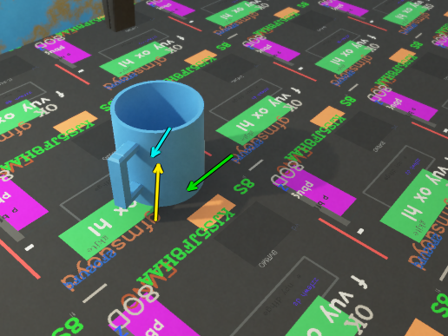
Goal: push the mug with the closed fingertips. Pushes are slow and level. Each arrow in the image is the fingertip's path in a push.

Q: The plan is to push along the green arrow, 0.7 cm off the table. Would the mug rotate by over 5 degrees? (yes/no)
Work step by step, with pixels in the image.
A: The push goes from (231, 155) to (188, 189).
In the image, it goes mostly left.
The center of mass is at (157, 151). Projected to the push's height, it's at (159, 174).
The push's line passes below the center of mass.
Pushing left, below the center of mass, turns it clockwise.
Answer: yes
